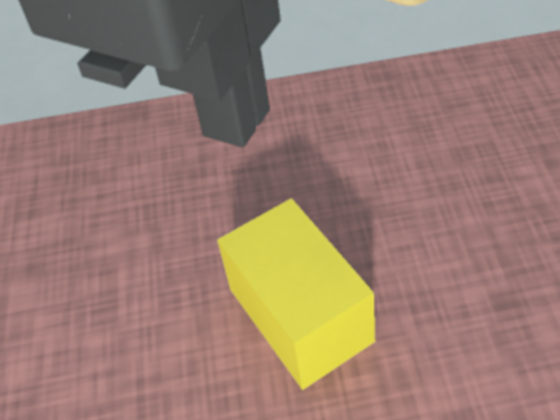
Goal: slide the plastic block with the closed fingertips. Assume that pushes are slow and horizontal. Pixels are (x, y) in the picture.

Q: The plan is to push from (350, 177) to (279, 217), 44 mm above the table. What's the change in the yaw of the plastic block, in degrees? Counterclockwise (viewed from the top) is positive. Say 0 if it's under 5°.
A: 21
